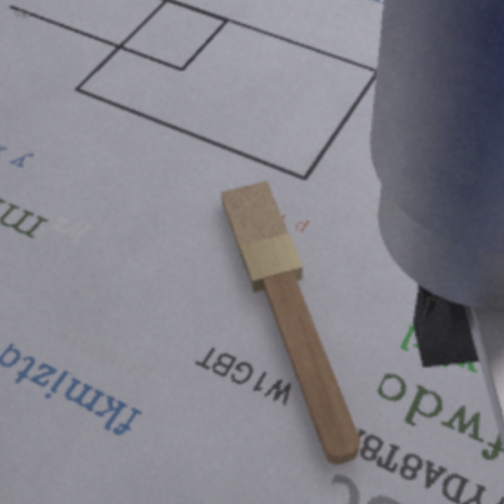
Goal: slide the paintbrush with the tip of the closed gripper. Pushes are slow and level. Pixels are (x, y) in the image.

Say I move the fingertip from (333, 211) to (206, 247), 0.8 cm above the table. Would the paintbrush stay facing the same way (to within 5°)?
No.
